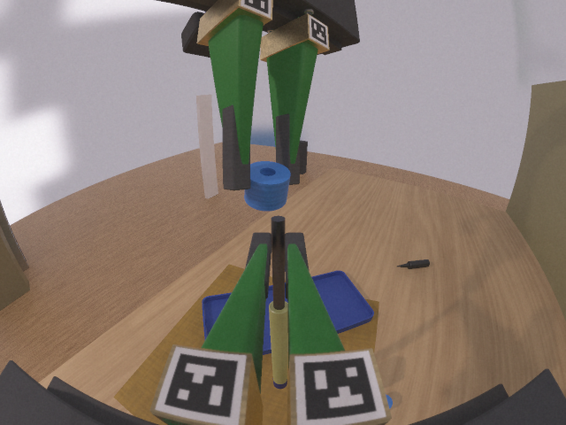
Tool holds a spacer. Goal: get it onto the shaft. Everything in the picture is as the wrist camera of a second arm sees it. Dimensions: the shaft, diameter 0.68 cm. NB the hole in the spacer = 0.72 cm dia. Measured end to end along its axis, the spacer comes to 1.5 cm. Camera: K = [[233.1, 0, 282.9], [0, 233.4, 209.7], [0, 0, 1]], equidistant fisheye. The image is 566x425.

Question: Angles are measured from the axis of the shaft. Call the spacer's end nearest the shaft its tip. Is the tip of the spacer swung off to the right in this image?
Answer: No.

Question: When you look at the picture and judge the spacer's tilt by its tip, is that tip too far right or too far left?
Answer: The tip is too far left.

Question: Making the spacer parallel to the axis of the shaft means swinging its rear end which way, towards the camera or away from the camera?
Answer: away

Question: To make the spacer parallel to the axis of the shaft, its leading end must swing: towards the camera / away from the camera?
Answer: towards

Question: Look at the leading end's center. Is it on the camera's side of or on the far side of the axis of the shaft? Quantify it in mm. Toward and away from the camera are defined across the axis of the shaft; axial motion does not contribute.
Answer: far side, 6.4 mm
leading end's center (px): [265, 198]
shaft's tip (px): [278, 218]
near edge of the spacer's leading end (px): [264, 211]
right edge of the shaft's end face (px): [285, 218]
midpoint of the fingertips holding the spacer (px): [264, 186]
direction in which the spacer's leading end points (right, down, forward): [-0.11, 0.77, 0.63]
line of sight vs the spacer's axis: 53.4°
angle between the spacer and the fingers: 28.5°
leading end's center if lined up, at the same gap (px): [278, 202]
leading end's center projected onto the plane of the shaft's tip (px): [265, 213]
